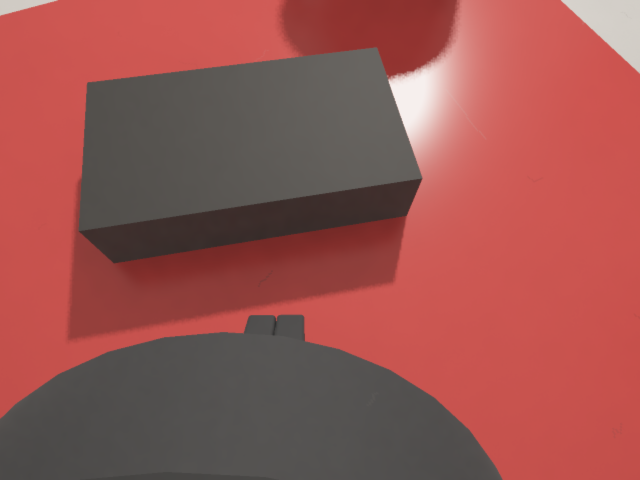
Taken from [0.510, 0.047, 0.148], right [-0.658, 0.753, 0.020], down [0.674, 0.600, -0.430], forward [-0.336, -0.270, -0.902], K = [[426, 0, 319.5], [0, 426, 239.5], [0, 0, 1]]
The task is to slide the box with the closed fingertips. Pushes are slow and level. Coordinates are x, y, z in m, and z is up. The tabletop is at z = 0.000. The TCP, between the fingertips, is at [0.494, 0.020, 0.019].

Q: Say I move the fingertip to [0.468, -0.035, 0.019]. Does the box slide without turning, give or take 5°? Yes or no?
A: No

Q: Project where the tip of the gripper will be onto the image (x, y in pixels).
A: [216, 178]

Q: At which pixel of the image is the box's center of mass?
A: [250, 150]

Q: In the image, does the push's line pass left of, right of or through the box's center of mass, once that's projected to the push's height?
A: Left of it
